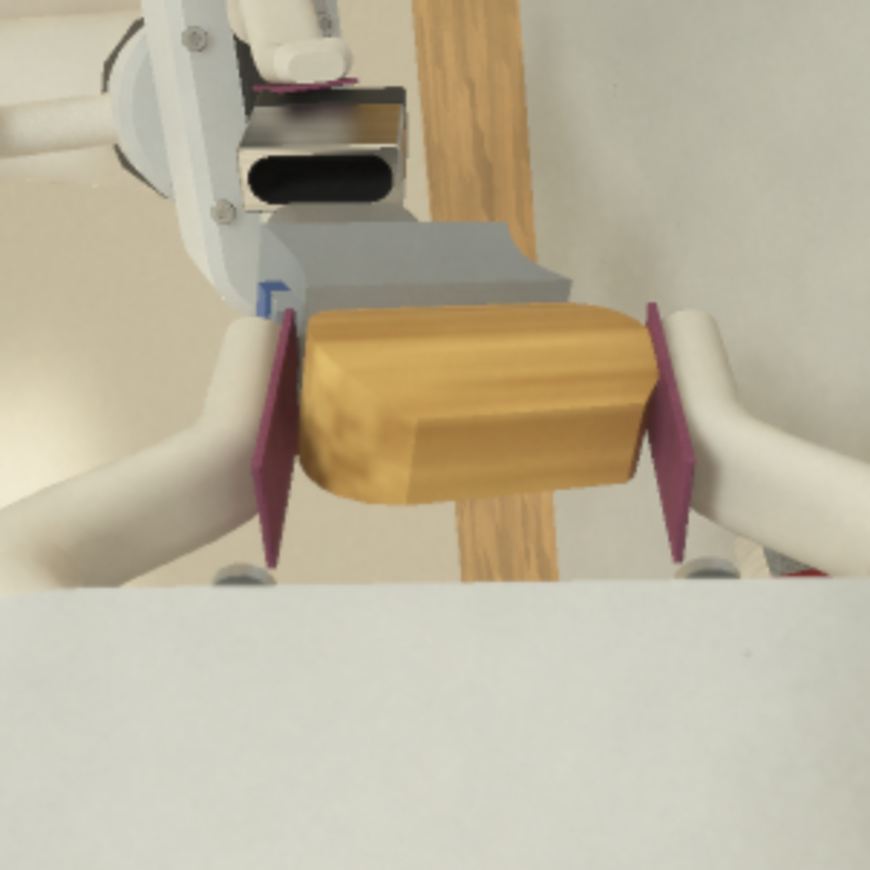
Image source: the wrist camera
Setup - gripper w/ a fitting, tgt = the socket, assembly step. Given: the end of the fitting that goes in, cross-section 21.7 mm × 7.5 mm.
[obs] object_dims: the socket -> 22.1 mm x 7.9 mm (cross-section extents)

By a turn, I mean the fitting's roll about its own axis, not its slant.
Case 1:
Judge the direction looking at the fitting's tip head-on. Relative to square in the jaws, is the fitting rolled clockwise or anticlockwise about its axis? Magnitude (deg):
10 degrees anticlockwise

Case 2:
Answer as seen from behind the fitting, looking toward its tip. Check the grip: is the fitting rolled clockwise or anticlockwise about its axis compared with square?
clockwise

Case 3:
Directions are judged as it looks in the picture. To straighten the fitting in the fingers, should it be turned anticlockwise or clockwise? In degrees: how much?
10 degrees anticlockwise

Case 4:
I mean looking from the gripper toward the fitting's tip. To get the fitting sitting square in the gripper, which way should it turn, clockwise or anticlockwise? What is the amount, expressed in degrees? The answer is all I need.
10 degrees anticlockwise
